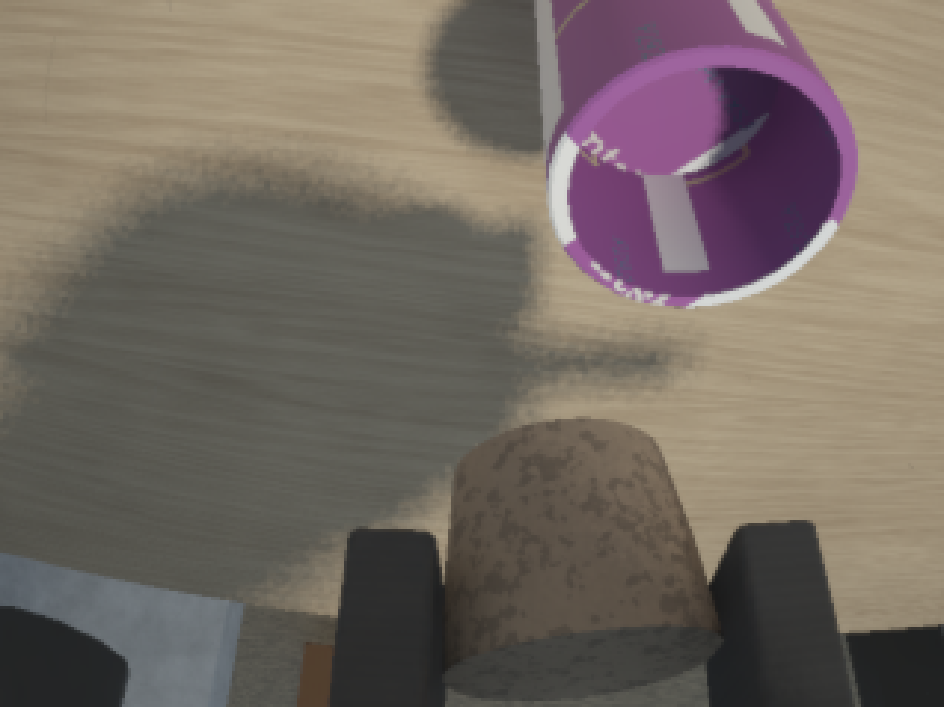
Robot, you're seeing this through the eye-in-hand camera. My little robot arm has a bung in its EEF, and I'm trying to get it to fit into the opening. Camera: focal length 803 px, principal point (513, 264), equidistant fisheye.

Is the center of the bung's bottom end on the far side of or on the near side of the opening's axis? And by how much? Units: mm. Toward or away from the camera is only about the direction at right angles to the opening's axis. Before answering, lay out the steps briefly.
Leading end at (558, 473), opening at (708, 193)
Gap along the axis ≈ 10.3 mm
Pushed straight in, it lands at (555, 402)
Its miss has a component of 184.0 px to the far side
Scale that way ≈ 6.72 px/mm
Offset = 184.0 / 6.72 = 27.4 mm
Answer: 27.4 mm to the far side
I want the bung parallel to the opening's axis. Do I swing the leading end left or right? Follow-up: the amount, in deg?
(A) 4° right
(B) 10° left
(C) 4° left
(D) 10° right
A
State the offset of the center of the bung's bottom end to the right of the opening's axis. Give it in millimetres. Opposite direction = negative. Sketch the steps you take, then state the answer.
Leading end at (558, 473), opening at (708, 193)
Gap along the axis ≈ 10.3 mm
Pushed straight in, it lands at (555, 402)
Its miss has a component of 180.7 px left
Scale that way ≈ 9.41 px/mm
Offset = 180.7 / 9.41 = 19.2 mm
Answer: -19.2
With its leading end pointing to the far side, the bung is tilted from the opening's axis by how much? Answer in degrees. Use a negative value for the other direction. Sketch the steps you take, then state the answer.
If it were straight, the bung would be seen about 56° from end-on
It's seen about 62° from end-on
Its tail end leans 62 - 56 = 6° to the far side, so its leading end points to the near side
Answer: -6
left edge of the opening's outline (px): (568, 214)
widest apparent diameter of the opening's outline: 279 px
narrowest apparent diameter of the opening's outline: 224 px
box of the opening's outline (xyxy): [567, 66, 841, 296]
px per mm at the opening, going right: 10.4
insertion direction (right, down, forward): [0.00, -0.65, 0.76]
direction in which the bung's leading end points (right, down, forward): [-0.09, -0.73, 0.68]
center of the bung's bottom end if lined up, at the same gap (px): (730, 264)
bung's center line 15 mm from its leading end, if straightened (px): (563, 595)
